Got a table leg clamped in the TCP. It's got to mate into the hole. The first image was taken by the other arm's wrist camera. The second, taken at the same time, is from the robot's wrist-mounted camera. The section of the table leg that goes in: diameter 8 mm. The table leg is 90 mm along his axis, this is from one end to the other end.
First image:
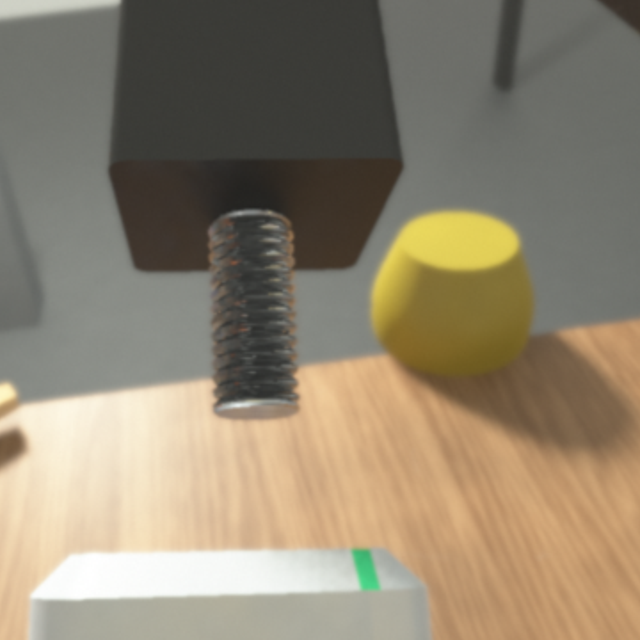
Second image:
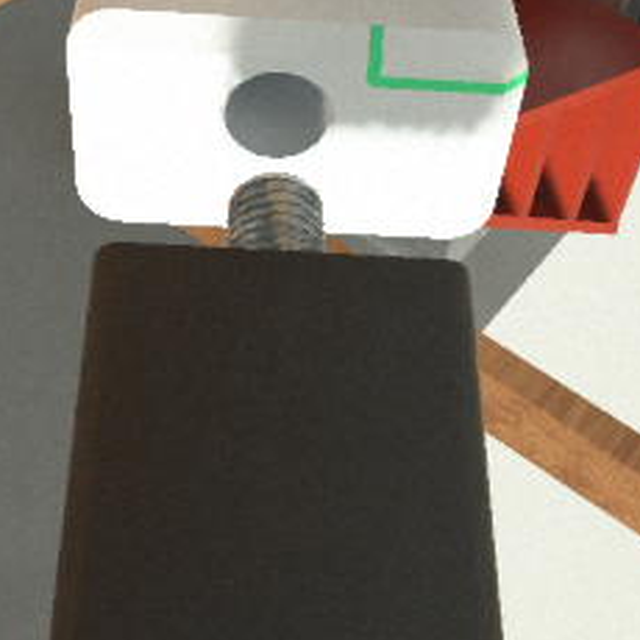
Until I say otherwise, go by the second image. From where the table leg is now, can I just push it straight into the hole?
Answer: Yes. It's lined up and straight, so guide it straight in.
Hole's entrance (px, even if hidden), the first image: (261,552)
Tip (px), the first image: (256,413)
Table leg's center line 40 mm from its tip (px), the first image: (243,28)
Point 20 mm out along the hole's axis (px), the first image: (253,322)
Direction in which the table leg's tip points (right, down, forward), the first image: [0.02, 0.96, -0.28]
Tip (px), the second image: (275,207)
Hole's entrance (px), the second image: (276,119)
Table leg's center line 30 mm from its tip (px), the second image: (270,521)
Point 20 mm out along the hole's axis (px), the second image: (274,279)
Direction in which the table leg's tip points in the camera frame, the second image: [0.01, -0.72, 0.70]
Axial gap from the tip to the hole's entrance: 11.7 mm
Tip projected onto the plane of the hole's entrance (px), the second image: (276,119)
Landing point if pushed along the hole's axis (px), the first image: (261,552)
